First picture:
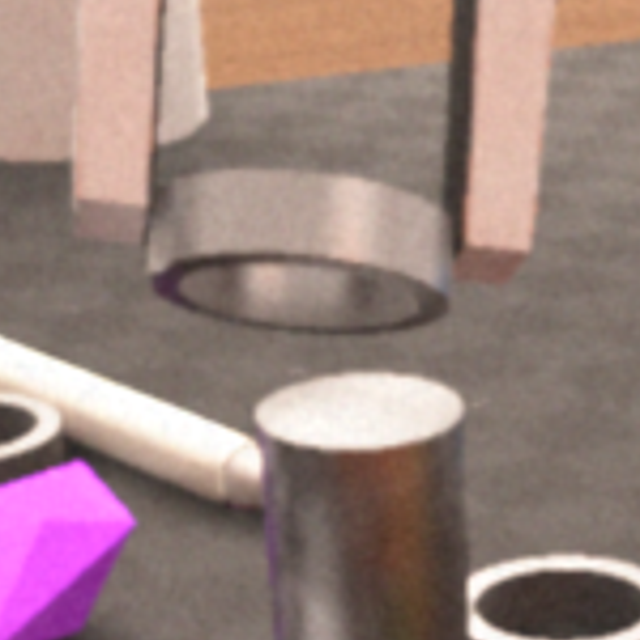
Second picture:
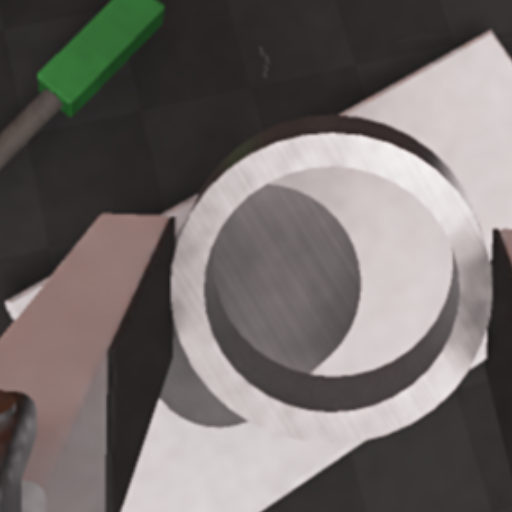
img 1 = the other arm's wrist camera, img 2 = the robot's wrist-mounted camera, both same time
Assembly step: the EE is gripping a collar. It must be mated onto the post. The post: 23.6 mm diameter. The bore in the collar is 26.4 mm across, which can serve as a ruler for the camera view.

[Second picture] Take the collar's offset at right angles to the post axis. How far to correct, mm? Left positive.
5.9 mm

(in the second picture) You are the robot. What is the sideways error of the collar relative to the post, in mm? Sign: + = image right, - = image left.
+5.9 mm

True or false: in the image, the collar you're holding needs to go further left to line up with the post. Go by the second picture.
True

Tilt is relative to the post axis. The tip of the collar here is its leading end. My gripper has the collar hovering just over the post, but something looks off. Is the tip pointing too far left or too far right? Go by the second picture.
Too far right.

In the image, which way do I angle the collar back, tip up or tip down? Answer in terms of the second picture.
Tip down
